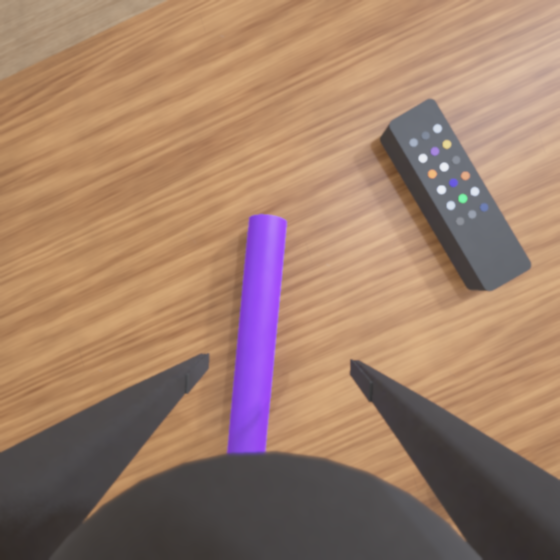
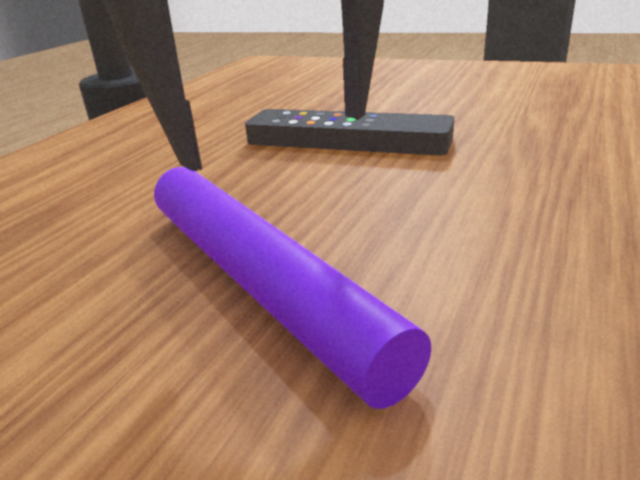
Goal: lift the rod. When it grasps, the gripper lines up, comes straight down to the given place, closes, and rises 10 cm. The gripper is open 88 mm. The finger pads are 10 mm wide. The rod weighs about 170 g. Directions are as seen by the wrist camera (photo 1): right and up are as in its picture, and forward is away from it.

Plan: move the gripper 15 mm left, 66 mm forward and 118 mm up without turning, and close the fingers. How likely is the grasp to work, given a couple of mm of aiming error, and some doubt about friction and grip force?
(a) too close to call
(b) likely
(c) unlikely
c

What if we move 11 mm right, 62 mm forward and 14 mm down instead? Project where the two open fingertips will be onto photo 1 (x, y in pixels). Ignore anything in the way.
(243, 350) and (338, 354)

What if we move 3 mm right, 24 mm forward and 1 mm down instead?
(224, 349) and (343, 354)

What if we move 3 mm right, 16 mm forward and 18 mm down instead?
(220, 378) and (345, 383)

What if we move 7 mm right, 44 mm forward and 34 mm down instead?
(235, 380) and (340, 385)

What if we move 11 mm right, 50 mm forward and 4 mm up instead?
(241, 333) and (343, 337)

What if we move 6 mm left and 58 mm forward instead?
(224, 336) and (321, 340)

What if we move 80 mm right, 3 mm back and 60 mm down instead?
(337, 459) and (482, 466)
